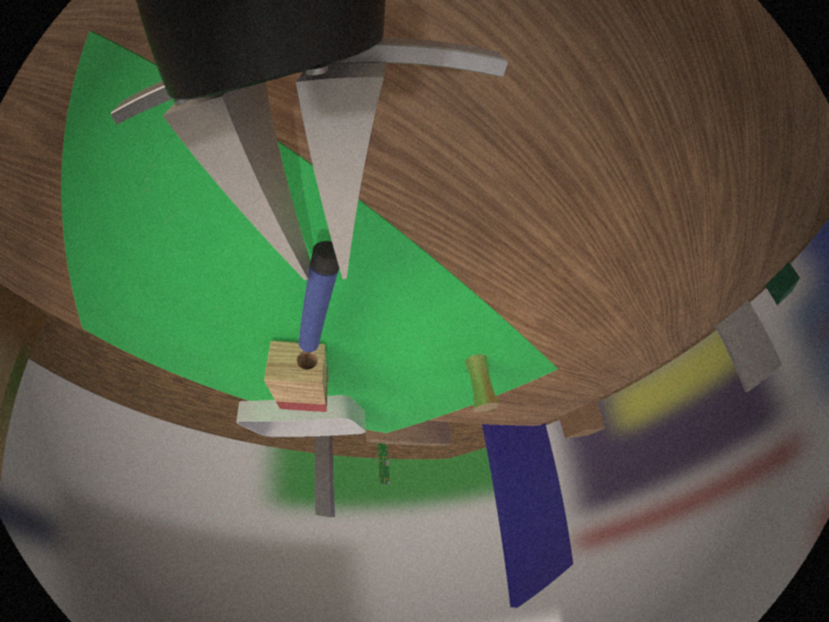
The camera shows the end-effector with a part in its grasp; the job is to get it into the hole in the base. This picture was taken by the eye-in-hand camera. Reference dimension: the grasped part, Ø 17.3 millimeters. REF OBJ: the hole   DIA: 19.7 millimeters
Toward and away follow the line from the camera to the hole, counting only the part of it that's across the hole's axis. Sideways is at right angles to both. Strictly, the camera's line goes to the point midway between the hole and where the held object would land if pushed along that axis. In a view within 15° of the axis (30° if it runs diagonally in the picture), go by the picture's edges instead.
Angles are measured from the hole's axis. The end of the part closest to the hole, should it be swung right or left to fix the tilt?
It should be swung right.

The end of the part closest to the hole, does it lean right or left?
It leans left.
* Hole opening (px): (307,359)
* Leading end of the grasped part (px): (306,354)
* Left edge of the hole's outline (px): (296,361)
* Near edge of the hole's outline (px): (309,369)
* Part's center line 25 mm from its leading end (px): (309,340)
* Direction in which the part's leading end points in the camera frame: [-0.39, 0.59, 0.71]
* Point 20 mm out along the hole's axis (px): (305,348)
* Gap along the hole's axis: 7.6 mm
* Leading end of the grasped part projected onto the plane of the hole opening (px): (307,359)
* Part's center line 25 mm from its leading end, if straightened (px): (304,339)
